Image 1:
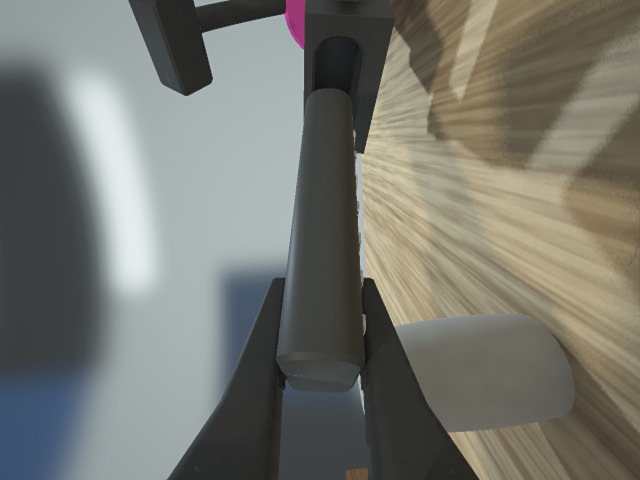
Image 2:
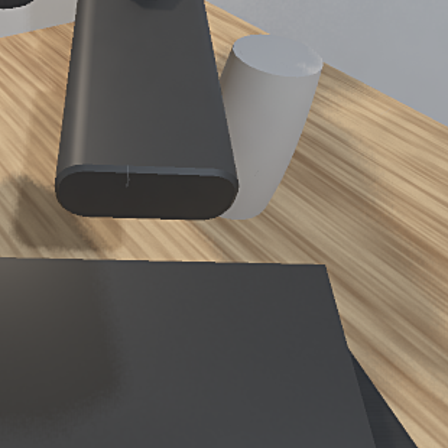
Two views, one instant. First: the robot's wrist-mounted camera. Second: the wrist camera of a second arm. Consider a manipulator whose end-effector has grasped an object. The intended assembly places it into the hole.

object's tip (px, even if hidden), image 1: x=328, y=135
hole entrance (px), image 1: x=336, y=92
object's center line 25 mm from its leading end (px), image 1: x=327, y=174
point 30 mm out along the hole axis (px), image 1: x=337, y=131
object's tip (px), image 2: x=146, y=197
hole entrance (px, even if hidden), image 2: x=120, y=300
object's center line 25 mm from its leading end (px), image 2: x=144, y=126
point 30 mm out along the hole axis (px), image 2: x=126, y=195
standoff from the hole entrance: 26.0 mm
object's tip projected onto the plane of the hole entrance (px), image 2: x=145, y=292
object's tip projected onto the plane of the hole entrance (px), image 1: x=327, y=101

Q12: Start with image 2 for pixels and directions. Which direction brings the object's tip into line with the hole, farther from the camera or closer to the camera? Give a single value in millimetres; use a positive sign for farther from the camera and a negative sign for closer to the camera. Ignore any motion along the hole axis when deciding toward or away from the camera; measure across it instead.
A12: 3.8

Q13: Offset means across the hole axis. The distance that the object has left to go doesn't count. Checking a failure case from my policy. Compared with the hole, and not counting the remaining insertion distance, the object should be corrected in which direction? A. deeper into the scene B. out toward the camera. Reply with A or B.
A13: A

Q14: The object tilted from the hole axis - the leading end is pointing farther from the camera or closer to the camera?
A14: farther

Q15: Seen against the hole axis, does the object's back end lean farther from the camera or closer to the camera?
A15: closer

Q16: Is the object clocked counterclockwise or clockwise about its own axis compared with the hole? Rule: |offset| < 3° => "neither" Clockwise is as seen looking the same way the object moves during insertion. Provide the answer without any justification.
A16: counterclockwise

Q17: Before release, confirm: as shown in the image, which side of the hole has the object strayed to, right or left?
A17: Right

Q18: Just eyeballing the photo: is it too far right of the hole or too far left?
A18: It's too far right.

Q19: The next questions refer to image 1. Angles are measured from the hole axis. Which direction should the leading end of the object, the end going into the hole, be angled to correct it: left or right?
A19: left

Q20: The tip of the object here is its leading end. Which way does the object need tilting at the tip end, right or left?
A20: Left

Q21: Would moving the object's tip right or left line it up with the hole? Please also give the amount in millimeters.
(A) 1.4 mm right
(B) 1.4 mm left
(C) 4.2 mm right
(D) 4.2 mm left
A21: C

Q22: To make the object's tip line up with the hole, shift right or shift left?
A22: right
